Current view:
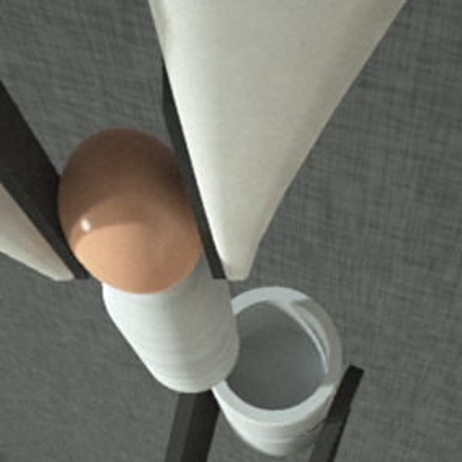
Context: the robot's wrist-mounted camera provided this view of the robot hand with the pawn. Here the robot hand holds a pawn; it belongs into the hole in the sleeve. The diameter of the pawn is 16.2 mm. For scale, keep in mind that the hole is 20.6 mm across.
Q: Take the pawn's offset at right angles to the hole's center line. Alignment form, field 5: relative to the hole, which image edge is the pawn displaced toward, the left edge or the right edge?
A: Left edge
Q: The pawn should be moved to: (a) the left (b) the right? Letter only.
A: b
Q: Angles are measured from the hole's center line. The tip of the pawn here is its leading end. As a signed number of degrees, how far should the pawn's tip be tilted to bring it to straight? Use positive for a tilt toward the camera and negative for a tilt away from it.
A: +1.6°
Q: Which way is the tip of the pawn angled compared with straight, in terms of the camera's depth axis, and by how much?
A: Away from the camera, 1.6°
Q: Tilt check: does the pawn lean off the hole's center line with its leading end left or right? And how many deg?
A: Left, 1.4°
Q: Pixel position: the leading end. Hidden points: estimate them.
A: (191, 345)
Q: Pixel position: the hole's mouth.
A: (273, 355)
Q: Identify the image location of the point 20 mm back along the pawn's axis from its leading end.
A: (165, 288)
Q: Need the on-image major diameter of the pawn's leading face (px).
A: 91 px
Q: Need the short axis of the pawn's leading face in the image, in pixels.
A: 89 px
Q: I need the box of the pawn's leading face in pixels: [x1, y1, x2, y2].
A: [145, 299, 236, 390]
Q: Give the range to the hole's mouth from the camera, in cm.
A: 10.7 cm
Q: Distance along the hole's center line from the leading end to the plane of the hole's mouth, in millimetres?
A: 8.7 mm
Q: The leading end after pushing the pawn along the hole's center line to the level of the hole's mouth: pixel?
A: (200, 363)
